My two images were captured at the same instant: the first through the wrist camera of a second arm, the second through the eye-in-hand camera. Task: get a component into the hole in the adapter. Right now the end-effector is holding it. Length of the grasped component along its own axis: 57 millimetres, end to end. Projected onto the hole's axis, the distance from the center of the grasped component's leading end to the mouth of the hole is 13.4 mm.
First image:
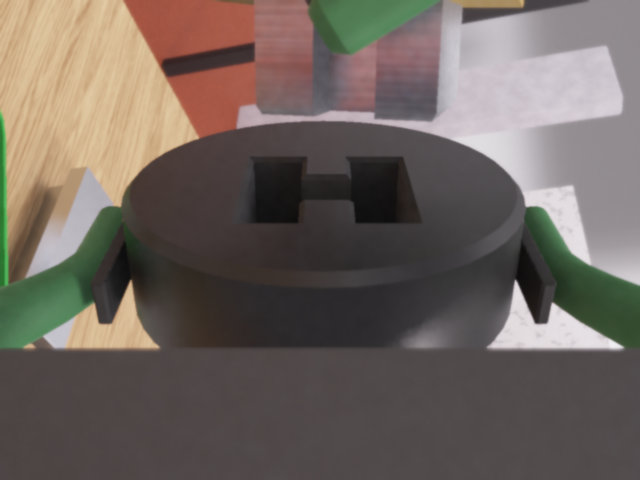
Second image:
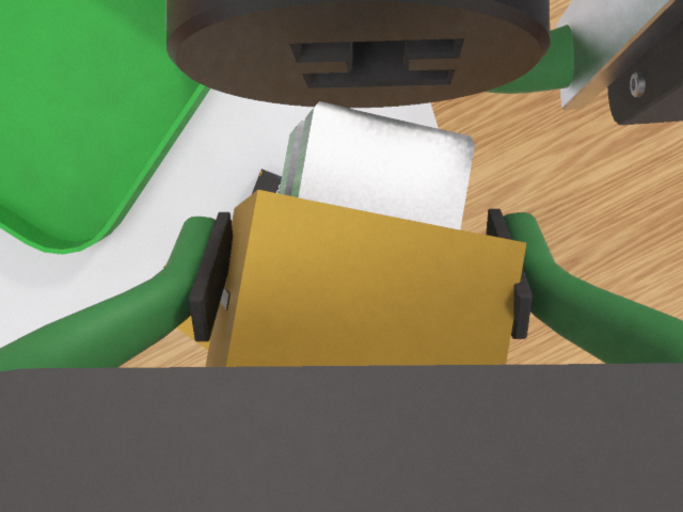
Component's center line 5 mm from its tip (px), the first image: [364, 77]
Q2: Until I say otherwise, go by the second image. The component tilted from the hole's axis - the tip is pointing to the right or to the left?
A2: Right
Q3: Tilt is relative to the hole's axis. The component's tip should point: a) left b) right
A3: a
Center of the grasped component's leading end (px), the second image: [376, 131]
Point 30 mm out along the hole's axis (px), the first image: [326, 3]
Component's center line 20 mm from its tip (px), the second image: [356, 242]
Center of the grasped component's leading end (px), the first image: [363, 109]
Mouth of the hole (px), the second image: [377, 66]
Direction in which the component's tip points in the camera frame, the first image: [-0.01, 0.96, 0.28]
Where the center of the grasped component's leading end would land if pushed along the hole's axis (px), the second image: [375, 56]
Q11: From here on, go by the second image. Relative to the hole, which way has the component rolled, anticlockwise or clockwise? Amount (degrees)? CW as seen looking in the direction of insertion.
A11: Clockwise, 16°
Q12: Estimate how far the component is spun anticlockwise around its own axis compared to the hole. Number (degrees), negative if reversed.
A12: -16
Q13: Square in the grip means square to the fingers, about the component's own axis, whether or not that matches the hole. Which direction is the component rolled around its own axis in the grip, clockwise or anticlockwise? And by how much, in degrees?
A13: Clockwise, 14°
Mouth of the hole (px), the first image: [326, 186]
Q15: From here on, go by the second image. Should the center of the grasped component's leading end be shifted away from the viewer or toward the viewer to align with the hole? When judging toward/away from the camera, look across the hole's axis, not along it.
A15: Away
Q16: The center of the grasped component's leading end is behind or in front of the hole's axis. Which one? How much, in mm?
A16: In front, 6 mm
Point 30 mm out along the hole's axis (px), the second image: [379, 227]
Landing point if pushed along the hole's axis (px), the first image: [361, 185]
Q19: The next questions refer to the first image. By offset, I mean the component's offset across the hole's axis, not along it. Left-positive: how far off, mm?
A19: -6 mm
